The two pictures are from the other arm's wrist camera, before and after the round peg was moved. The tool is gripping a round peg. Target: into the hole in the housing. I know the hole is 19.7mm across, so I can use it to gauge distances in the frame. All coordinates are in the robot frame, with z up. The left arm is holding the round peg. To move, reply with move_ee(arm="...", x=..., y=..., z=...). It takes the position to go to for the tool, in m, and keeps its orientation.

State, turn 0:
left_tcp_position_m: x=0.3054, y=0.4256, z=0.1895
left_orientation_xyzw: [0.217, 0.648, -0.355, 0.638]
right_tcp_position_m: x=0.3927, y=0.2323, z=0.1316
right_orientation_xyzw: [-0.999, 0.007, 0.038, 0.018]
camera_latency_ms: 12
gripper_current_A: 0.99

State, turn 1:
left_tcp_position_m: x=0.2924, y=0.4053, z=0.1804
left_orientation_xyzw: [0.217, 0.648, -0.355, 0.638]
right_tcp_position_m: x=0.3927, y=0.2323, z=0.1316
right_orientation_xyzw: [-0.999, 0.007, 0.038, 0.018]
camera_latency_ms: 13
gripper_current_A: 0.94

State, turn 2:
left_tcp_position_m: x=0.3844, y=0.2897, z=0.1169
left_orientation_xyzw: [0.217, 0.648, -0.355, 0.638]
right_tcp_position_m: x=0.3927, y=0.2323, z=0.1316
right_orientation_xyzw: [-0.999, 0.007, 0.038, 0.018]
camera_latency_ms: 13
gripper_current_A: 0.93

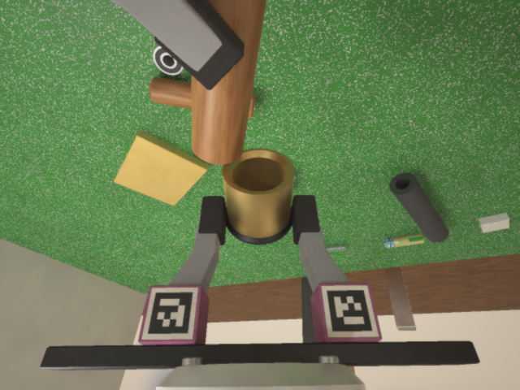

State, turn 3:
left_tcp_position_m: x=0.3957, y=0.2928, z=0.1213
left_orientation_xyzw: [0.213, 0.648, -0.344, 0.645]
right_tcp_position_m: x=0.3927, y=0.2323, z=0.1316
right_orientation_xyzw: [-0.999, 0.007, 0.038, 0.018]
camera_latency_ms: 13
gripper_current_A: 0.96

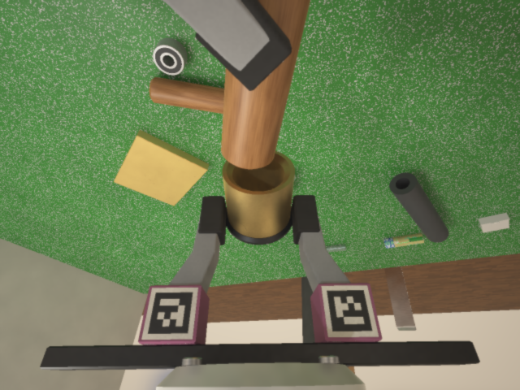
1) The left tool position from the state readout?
x=0.3957, y=0.2928, z=0.1213
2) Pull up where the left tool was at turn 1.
x=0.2924, y=0.4053, z=0.1804
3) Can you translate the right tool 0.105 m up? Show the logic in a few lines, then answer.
Now at x=0.3927, y=0.2323, z=0.1316
Move by x=0.0000, y=0.0000, z=0.1050
x: 0.3927 + 0.0000 = 0.3927
y: 0.2323 + 0.0000 = 0.2323
z: 0.1316 + 0.1050 = 0.2366
Answer: move_ee(arm="right", x=0.3927, y=0.2323, z=0.2366)
